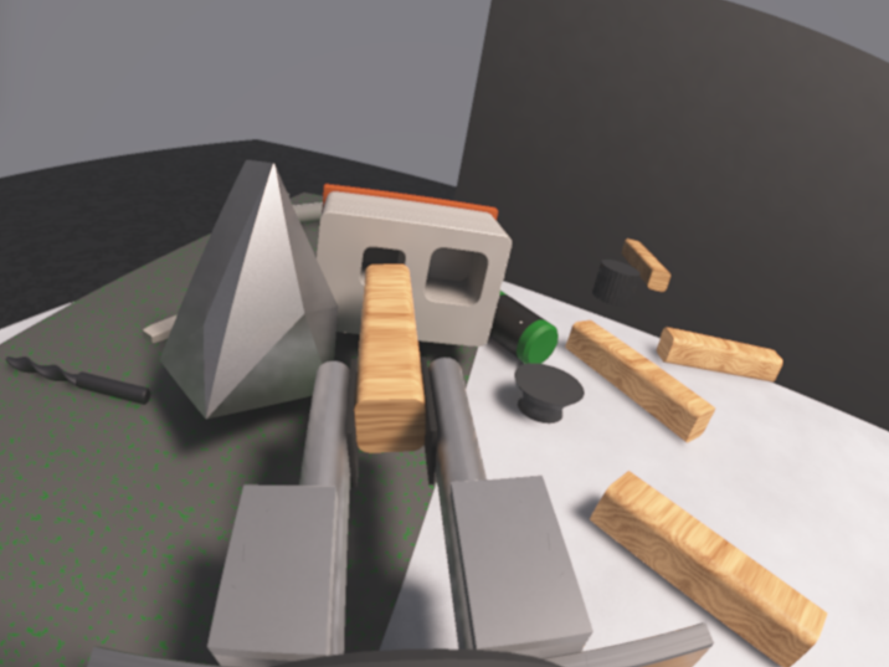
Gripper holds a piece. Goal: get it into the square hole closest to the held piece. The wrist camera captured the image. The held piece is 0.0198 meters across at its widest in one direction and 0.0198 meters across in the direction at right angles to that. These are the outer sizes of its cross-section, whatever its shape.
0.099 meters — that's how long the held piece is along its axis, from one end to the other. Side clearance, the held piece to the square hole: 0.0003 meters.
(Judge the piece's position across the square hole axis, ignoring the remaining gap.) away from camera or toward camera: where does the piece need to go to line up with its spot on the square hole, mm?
toward camera, 4 mm
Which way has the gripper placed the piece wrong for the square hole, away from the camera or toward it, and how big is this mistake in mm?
Away from the camera, 4 mm.
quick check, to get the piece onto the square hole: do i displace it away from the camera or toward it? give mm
toward the camera, 4 mm
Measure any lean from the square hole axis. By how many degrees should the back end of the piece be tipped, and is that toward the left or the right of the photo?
2°, toward the right.
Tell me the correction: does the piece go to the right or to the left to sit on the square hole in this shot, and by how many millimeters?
To the left, 2 millimeters
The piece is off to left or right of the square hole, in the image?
Right
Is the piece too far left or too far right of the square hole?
right
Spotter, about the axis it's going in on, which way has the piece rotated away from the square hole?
Counterclockwise
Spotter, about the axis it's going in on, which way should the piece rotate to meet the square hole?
Clockwise
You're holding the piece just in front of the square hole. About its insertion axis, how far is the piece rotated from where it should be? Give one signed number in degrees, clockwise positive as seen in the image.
-10°
